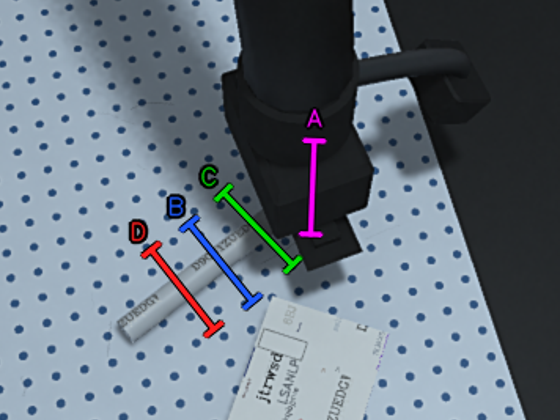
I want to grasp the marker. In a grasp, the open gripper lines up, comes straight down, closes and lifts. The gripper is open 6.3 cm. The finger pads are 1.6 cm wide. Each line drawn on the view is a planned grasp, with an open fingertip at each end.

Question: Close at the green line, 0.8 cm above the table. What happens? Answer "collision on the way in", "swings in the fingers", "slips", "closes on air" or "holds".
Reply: holds
